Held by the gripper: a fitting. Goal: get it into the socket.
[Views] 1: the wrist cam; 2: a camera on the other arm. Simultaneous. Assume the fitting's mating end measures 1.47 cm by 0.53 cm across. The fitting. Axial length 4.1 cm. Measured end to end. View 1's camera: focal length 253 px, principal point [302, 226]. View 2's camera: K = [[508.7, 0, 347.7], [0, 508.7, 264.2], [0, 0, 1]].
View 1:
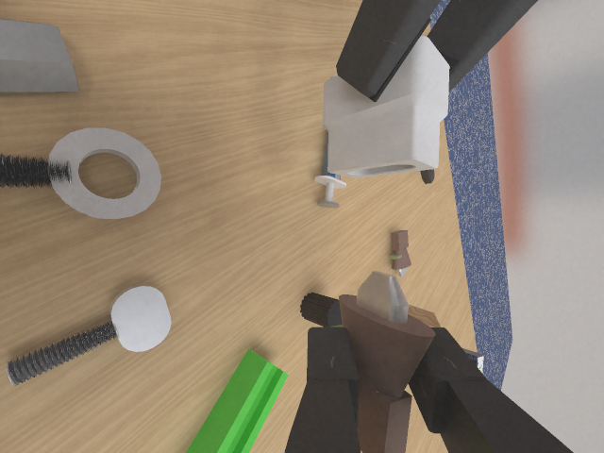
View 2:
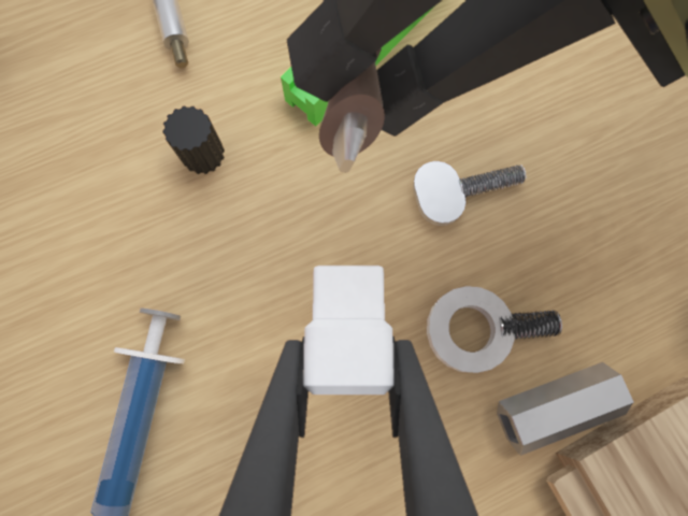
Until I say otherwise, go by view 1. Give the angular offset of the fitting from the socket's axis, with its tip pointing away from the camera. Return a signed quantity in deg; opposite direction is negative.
3
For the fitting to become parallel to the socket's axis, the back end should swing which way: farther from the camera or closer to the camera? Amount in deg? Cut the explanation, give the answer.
farther, 3 deg
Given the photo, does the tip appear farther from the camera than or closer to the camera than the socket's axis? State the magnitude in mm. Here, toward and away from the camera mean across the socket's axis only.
closer, 0.5 mm
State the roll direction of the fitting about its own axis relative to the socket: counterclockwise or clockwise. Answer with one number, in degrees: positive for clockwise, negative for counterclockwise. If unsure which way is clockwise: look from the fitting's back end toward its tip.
-15
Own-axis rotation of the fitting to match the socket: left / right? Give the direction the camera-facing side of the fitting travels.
right
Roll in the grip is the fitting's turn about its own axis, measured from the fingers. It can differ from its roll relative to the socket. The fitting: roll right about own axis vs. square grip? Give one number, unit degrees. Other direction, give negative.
31
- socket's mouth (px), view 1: [379, 170]
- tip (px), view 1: [384, 273]
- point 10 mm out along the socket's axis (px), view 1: [378, 210]
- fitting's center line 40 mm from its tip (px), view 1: [365, 432]
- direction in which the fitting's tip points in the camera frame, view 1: [0.11, -0.99, -0.01]
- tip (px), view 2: [346, 166]
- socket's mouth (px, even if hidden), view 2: [348, 278]
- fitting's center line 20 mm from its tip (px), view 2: [353, 90]
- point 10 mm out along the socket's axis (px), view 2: [348, 234]
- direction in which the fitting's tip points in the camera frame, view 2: [-0.09, 0.95, -0.29]
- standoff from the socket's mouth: 25.6 mm
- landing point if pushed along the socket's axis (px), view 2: [346, 276]
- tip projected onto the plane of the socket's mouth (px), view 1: [386, 170]
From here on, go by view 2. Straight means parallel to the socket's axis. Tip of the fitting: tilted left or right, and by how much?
Left by 5°
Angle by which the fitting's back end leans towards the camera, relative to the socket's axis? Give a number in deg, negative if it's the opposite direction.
-3
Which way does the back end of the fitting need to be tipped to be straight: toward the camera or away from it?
The back end needs to be tipped toward the camera.
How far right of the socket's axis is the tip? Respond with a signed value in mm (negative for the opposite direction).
-0.4
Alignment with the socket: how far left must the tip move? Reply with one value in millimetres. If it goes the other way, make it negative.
-0.4
